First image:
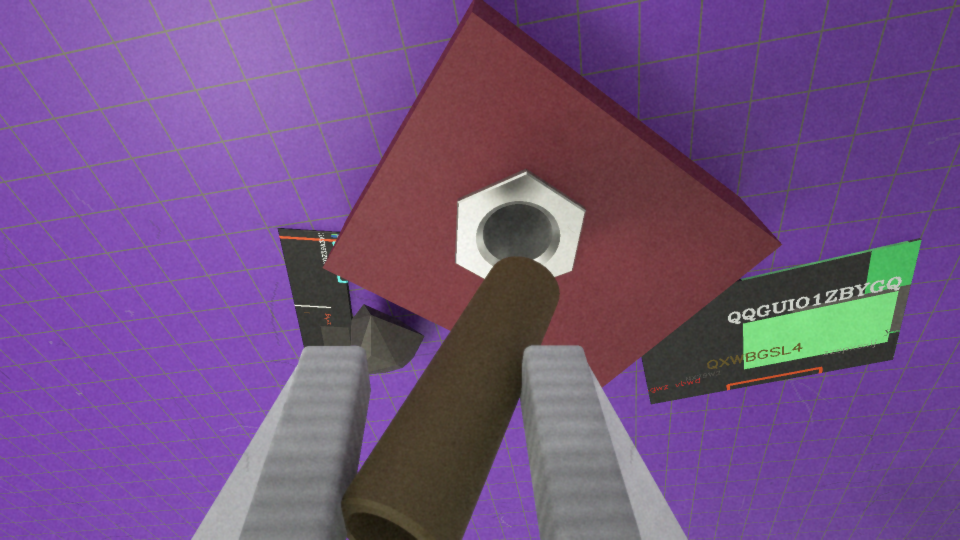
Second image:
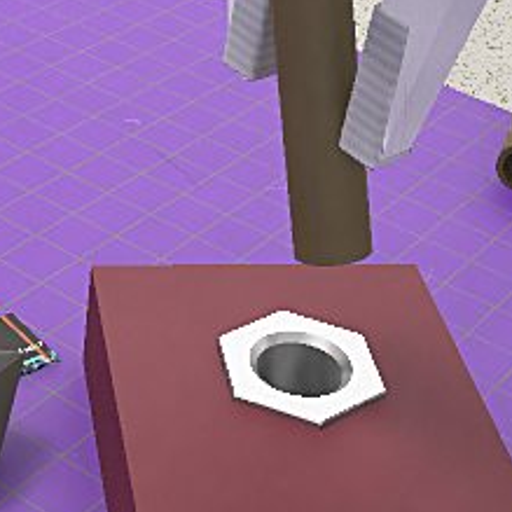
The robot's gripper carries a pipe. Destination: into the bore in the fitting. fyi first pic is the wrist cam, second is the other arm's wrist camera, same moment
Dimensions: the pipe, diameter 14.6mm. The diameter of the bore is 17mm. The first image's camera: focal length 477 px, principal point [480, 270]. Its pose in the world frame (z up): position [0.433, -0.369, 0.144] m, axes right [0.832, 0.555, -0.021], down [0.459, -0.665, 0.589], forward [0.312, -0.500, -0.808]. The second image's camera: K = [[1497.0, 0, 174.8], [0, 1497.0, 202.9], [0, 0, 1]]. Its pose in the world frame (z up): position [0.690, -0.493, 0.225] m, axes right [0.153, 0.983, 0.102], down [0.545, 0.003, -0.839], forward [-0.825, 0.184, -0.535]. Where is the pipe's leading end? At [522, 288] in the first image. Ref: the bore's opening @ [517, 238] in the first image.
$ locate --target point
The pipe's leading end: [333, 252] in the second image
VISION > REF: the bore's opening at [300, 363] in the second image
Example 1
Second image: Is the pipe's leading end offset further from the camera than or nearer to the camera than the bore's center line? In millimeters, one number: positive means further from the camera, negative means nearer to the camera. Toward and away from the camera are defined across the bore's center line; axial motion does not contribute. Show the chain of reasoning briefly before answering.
The second image: tip at [333, 252], bore at [300, 363]
The first image: tip at [522, 288], bore at [517, 238]
Let g be the gap along the axis, d the offset away from the second image's camera, and s the offset to the right in the second image
s ≈ 2.1 mm
In the second image it looks 21.1 mm out along the axis: 0.79 g + 0.61 d = 21.1
In the first image it looks 9.7 mm out along the axis: 0.54 g - 0.73 d - 0.42 s = 9.7
Solving: g = 24.1 mm, d = 3.3 mm
So: 3.3
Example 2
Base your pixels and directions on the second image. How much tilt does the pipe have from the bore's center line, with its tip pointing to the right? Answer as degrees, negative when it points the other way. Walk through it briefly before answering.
Tip at [333, 252]
30 mm back along its center line: [319, 95]
If it were straight, that would be at [360, 111]
The difference has a component of 43.6 px to the left
At about 5.67 px/mm, that's 43.6 / 5.67 = 7.7 mm
Its rear end leans asin(7.7 / 30) = 15° that way, so its tip points to the right
So: 15
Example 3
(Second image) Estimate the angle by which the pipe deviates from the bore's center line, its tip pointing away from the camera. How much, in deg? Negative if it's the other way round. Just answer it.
-14
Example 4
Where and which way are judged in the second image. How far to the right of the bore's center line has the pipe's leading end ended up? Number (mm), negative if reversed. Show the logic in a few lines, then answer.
Tip at [333, 252], bore at [300, 363]
Gap along the axis ≈ 24.2 mm
Pushed straight in, it lands at [313, 355]
Its miss has a component of 11.0 px to the right
Scale that way ≈ 5.2 px/mm
Offset = 11.0 / 5.2 = 2.1 mm
So: 2.1
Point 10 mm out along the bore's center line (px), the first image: [519, 262]
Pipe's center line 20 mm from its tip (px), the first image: [486, 357]
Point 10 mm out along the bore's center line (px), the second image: [308, 321]
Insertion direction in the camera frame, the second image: [-0.10, 0.84, 0.53]
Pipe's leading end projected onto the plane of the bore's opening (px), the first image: [517, 224]
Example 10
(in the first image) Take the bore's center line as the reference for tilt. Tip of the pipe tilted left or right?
Right
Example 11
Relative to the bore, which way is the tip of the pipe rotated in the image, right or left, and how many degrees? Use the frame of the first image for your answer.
Right, 20 degrees
